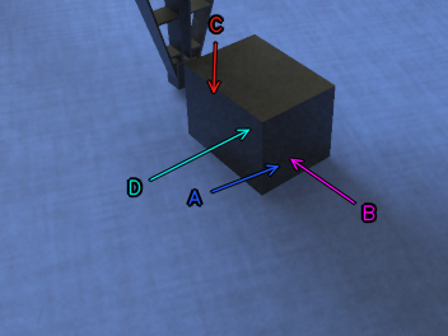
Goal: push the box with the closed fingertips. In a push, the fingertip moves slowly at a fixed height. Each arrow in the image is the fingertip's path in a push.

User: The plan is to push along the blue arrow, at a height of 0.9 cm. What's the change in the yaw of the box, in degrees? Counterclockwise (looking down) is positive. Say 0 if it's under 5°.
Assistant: 35
